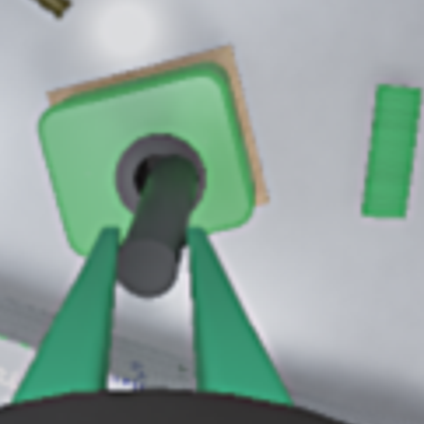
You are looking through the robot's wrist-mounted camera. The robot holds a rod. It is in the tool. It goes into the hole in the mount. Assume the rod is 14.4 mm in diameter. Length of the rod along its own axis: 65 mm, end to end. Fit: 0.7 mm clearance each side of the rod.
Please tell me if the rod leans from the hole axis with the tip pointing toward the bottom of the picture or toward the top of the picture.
up
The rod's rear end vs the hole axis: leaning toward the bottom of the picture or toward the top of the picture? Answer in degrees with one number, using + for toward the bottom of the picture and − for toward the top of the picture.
6
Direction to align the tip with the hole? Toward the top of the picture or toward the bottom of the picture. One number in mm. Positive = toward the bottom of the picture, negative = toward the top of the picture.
1
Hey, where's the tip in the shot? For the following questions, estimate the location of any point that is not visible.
(174, 178)
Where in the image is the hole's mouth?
(159, 179)
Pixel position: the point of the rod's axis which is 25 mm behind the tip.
(165, 207)
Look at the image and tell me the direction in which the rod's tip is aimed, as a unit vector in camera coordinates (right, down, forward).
[0.13, -0.18, 0.97]
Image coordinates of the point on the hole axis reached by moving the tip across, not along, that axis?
(158, 182)
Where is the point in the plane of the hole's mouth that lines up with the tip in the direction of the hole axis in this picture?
(175, 176)
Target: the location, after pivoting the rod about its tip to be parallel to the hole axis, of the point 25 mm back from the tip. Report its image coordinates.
(165, 198)
